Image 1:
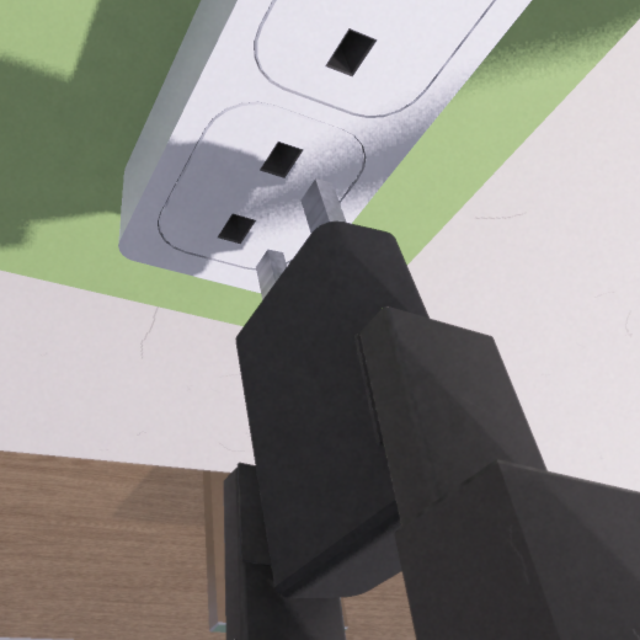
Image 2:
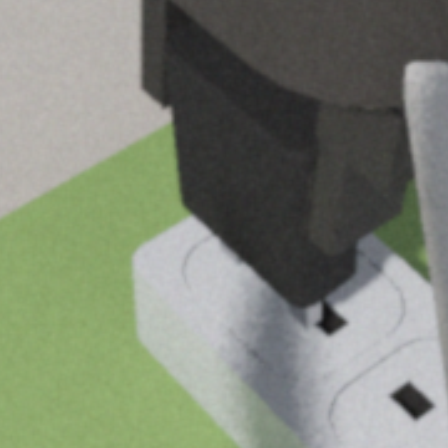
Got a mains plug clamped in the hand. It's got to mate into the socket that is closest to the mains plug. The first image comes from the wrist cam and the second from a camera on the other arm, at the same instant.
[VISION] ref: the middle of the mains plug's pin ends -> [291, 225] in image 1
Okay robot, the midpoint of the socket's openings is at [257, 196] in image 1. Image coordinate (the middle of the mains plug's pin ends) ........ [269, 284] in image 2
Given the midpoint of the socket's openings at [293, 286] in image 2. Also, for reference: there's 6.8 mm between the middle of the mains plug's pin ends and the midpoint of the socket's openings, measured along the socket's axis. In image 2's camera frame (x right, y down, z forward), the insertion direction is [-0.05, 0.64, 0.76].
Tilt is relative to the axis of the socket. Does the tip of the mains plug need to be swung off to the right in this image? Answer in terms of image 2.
No.
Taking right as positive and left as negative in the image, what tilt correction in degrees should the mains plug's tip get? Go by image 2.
-2.9°
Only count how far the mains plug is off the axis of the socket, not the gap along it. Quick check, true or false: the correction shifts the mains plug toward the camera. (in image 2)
False
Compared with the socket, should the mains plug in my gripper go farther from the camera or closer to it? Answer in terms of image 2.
It should go farther from the camera.
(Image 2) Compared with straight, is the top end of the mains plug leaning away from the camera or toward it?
Toward
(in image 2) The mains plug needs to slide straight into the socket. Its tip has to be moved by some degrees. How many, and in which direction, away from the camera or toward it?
2.5 degrees, toward the camera.
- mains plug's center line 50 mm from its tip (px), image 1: [353, 451]
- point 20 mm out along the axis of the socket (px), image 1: [268, 264]
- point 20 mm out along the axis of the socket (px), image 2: [297, 228]
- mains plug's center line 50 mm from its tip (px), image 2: [263, 132]
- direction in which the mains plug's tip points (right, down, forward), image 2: [0.00, 0.61, 0.79]
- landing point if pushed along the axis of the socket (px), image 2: [268, 303]
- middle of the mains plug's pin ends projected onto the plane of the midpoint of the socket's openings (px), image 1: [286, 204]
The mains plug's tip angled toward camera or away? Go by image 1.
toward
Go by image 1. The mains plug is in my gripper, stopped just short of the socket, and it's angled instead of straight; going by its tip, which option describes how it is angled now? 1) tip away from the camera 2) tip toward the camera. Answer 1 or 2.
2
